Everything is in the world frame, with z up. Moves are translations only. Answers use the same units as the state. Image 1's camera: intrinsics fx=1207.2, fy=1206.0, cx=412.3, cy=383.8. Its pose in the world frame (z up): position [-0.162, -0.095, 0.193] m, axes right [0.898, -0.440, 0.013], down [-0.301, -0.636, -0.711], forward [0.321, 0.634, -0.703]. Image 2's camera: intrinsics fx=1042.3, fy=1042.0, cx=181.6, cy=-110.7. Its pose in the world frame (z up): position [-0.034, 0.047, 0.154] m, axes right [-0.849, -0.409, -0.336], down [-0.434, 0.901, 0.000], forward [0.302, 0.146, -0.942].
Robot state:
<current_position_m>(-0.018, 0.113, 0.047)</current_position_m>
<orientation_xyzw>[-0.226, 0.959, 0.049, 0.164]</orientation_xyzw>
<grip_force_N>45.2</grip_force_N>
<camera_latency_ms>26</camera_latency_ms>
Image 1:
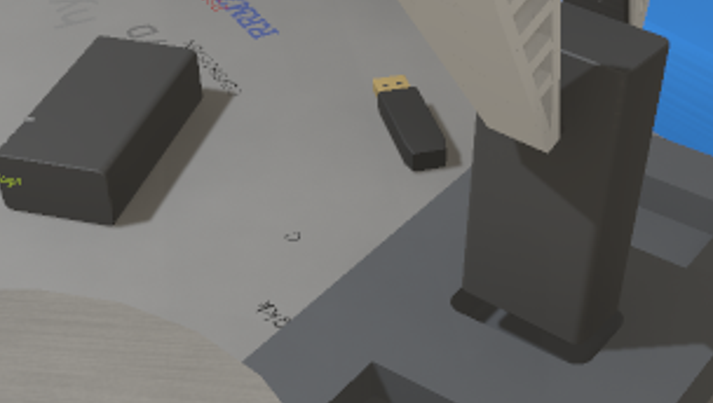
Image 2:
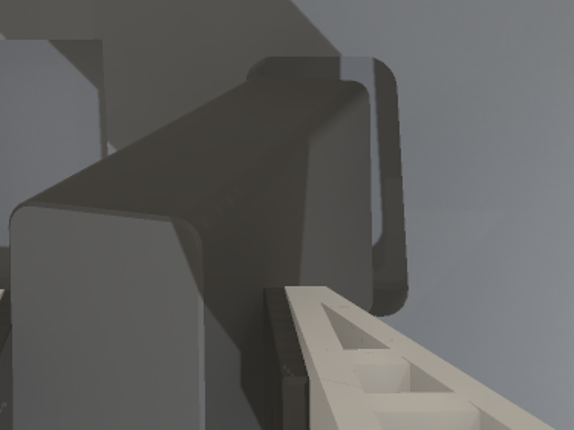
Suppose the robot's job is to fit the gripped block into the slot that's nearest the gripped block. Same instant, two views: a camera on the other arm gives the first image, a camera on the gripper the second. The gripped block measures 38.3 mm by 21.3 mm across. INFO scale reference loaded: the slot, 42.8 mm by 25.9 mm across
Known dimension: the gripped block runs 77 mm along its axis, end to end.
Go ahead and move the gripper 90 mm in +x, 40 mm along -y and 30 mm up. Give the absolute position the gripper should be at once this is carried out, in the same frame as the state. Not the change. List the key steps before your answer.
Now at (-0.018, 0.113, 0.047)
Move by (0.090, -0.040, 0.030)
x: -0.018 + 0.090 = 0.072
y: 0.113 - 0.040 = 0.073
z: 0.047 + 0.030 = 0.077
Answer: (0.072, 0.073, 0.077)
